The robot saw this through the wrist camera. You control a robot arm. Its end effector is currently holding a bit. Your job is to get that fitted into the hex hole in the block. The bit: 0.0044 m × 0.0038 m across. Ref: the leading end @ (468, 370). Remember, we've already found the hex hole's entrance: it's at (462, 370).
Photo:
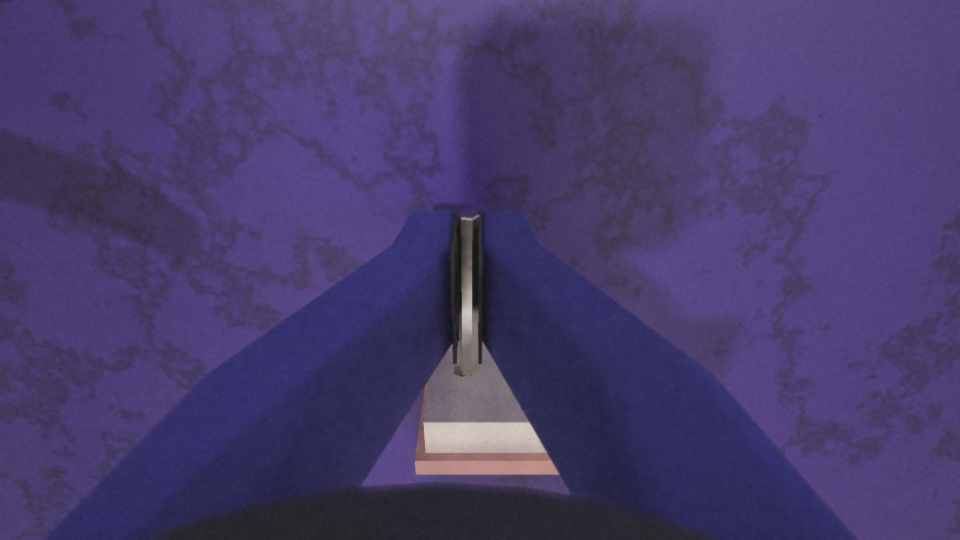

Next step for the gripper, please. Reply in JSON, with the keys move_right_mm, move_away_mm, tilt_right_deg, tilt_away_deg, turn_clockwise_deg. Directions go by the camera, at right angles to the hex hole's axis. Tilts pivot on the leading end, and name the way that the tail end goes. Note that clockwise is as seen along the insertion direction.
{"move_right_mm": -1.6, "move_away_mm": 0.4, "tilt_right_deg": 0, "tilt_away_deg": 7, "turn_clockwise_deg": 20}
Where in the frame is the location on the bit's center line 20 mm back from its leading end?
(468, 306)
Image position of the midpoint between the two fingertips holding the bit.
(468, 260)
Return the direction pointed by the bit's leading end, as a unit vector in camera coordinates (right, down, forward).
[-0.01, 0.81, 0.59]
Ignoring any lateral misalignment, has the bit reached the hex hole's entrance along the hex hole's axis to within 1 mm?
yes
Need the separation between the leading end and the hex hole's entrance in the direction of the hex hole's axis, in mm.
0.4
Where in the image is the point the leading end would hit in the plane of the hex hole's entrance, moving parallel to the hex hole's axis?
(468, 371)
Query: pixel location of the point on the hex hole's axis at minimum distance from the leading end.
(461, 369)
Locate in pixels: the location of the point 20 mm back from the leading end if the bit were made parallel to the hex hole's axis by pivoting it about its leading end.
(467, 299)
